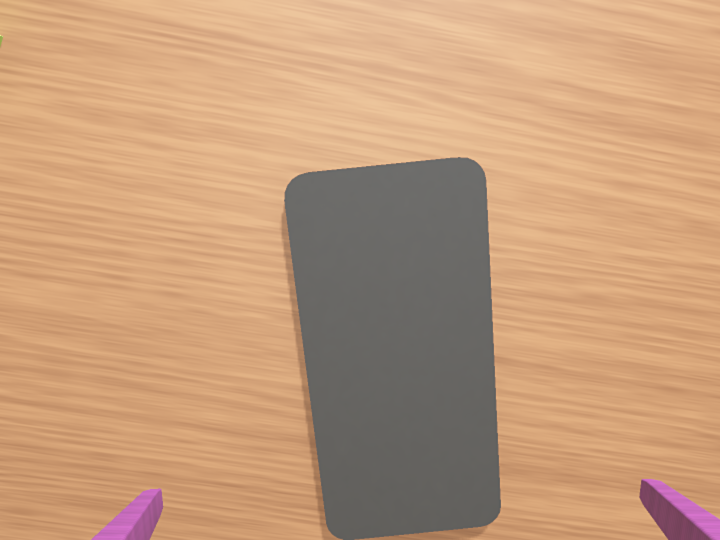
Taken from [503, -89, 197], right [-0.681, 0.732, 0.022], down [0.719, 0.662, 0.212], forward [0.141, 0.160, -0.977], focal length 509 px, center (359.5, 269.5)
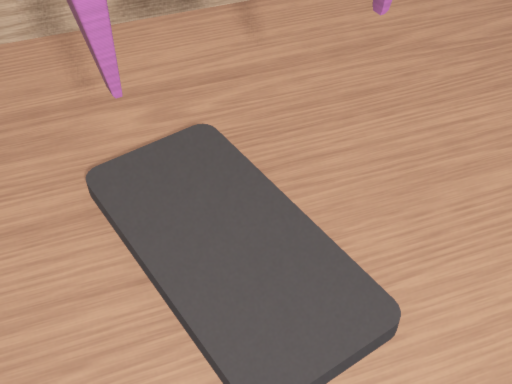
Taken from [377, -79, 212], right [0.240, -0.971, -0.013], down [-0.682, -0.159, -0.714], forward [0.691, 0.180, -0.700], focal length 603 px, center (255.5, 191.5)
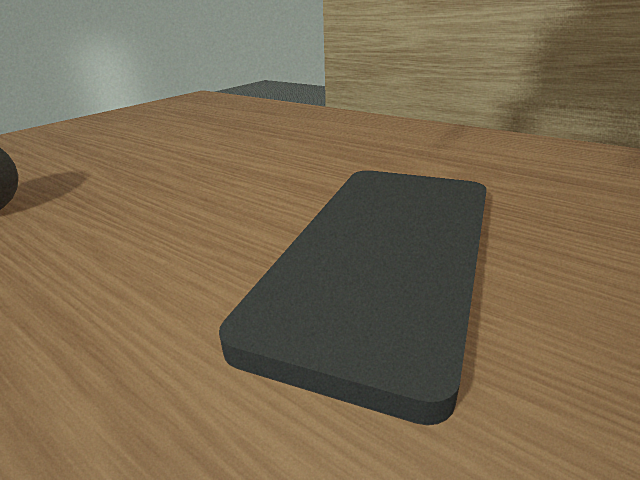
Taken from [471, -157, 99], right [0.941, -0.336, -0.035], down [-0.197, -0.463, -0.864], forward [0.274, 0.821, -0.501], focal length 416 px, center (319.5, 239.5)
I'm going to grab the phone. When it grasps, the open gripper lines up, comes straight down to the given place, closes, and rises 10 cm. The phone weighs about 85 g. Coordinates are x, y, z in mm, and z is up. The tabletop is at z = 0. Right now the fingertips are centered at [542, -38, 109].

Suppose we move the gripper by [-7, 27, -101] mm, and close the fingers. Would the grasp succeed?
No.

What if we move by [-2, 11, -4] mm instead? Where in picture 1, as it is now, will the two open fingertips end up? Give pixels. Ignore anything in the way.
[217, 509] and [670, 499]
